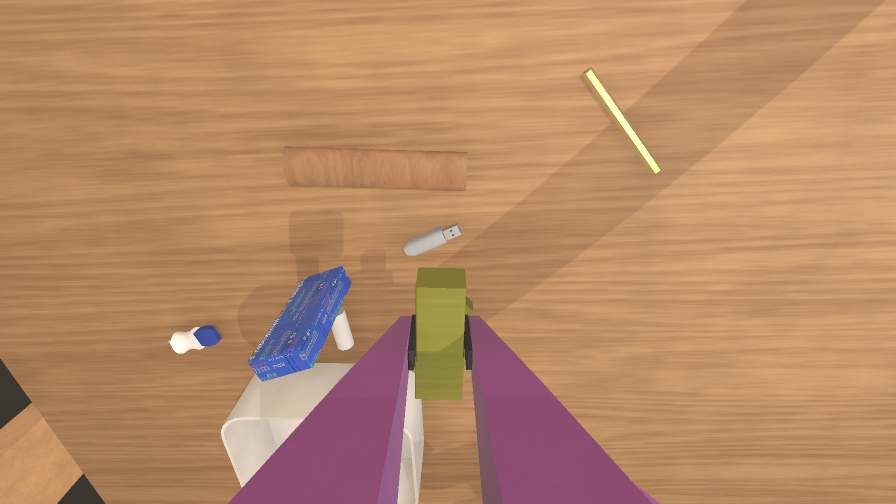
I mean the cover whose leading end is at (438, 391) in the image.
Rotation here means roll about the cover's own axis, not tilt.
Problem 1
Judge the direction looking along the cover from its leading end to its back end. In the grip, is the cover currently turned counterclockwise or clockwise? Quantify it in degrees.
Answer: 1.3° counterclockwise
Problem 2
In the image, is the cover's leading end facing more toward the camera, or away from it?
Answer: Away
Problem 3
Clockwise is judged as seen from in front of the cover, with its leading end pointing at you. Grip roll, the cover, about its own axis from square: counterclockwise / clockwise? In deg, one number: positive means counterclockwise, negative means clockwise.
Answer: 1.3
